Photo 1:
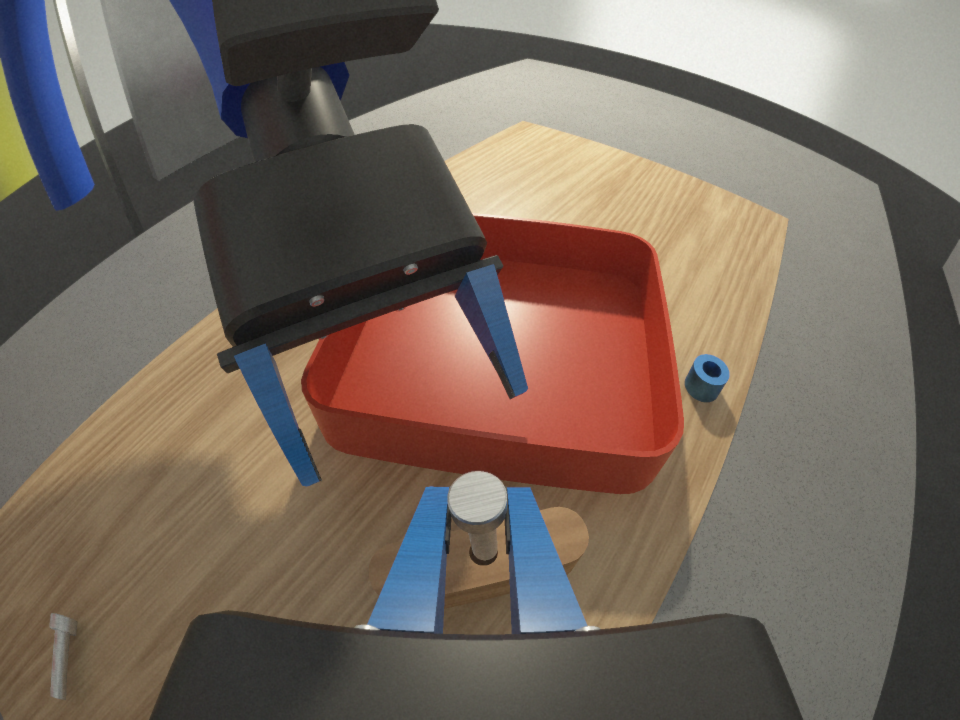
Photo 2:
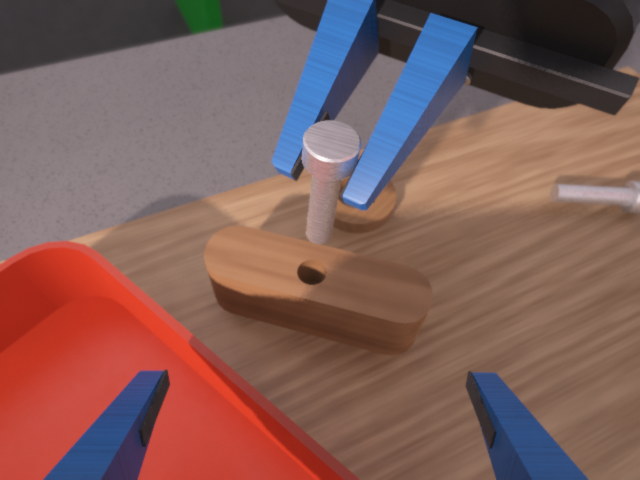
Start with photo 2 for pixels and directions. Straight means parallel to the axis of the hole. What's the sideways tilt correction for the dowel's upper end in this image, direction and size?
Left, 3°
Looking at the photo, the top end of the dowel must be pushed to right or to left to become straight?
left
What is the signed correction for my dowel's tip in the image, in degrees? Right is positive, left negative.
3°
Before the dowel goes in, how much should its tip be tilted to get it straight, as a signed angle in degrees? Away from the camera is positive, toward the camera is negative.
-2°
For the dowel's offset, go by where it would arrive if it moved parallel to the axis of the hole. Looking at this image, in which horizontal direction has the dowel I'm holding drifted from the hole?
To the right.
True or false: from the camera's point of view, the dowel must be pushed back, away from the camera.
False
